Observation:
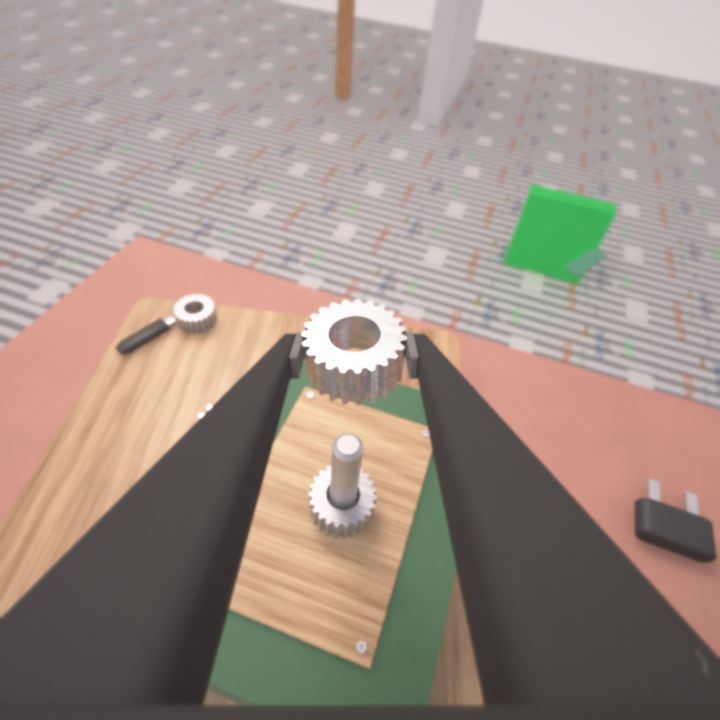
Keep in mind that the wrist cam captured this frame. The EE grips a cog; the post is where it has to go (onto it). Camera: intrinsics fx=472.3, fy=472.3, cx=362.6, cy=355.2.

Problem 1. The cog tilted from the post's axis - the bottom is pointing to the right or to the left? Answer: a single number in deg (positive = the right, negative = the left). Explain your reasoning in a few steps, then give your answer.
Bottom at [355, 366]
10 mm back along its center line: [354, 343]
If it were straight, that would be at [357, 344]
The difference has a component of 2.9 px to the left
At about 3.39 px/mm, that's 2.9 / 3.39 = 0.9 mm
Its tail end leans asin(0.9 / 10) = 5° that way, so its bottom points to the right
So: 5
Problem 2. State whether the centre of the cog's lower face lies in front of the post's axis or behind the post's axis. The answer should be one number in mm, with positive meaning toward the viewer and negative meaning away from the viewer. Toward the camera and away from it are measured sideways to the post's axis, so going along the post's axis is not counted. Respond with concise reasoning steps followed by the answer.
Bottom at [355, 366], post at [348, 444]
Gap along the axis ≈ 44.1 mm
Pushed straight on, it lands at [348, 440]
Its miss has a component of 3.6 px away from the viewer
Scale that way ≈ 2.3 px/mm
Offset = 3.6 / 2.3 = 1.6 mm
So: -1.6
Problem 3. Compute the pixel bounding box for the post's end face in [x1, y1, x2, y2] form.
[337, 435, 358, 454]
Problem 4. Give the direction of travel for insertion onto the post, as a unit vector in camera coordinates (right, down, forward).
[-0.08, 0.66, 0.75]
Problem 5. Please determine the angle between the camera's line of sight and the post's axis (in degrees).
31°
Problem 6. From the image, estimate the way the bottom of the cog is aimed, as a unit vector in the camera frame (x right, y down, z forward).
[0.01, 0.68, 0.73]
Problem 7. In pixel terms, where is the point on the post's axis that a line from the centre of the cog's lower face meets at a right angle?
[355, 370]
